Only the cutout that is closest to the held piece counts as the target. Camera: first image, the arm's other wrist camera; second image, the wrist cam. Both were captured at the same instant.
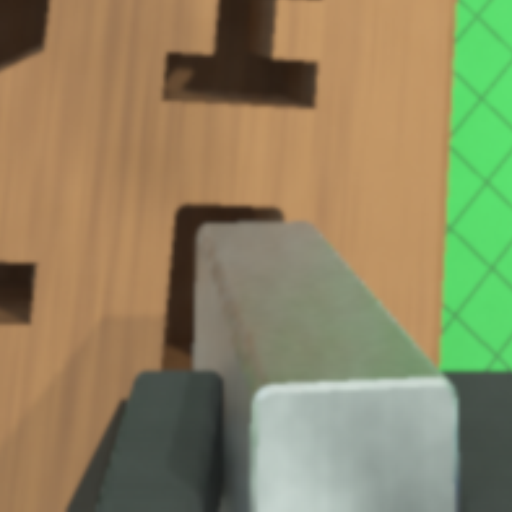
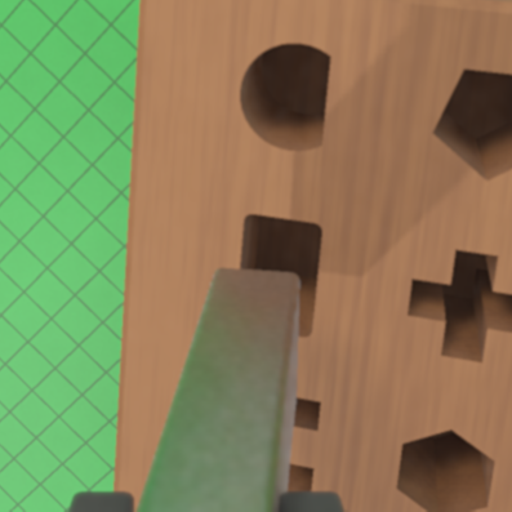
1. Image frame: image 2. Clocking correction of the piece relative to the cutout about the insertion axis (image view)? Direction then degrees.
CW 4 deg

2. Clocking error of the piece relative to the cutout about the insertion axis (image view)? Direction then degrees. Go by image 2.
CCW 4 deg

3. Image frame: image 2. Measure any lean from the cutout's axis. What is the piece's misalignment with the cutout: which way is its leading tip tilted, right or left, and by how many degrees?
Left, 3 degrees

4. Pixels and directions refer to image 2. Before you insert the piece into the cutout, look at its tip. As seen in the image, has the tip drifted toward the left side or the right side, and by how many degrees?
The left side, 3 degrees

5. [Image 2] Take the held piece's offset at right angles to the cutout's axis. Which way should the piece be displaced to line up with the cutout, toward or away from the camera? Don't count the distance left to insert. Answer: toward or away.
toward

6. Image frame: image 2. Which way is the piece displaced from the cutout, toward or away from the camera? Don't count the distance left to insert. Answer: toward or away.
away

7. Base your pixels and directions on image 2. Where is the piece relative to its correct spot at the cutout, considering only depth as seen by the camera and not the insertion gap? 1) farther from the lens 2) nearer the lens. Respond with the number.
1

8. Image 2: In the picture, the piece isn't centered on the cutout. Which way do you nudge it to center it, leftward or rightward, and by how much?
Rightward, 0.7 mm
